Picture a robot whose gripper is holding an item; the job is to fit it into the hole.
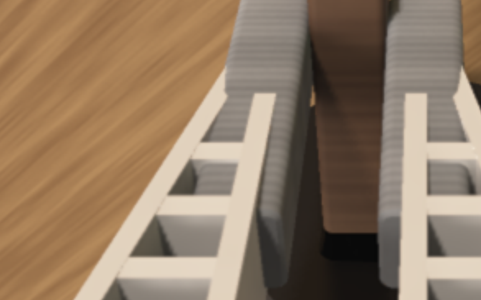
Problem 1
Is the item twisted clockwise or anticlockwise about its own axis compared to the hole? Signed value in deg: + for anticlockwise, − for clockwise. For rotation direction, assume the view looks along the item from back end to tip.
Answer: +3
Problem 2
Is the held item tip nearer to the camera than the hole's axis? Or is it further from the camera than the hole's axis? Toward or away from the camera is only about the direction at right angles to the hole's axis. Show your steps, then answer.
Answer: Tip at (359, 206), hole at (362, 229)
Gap along the axis ≈ 3.6 mm
Pushed straight in, it lands at (360, 224)
Its miss has a component of 5.5 px further from the camera
Scale that way ≈ 5.32 px/mm
Offset = 5.5 / 5.32 = 1.0 mm
So: further
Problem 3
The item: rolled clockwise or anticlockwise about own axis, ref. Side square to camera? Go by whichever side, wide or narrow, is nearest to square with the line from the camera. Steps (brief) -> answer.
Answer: Across its tip, its midline runs from (325, 206) to (393, 206)
Square to the camera, that would run from (325, 208) to (392, 204)
So it's rolled about 5° clockwise
So: clockwise
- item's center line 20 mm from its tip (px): (354, 99)
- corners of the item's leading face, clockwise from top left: (328, 182), (393, 182), (392, 232), (322, 232)
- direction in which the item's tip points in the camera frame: [0.00, 0.84, 0.54]
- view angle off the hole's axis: 42°
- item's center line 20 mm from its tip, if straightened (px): (354, 99)
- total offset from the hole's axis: 1.1 mm
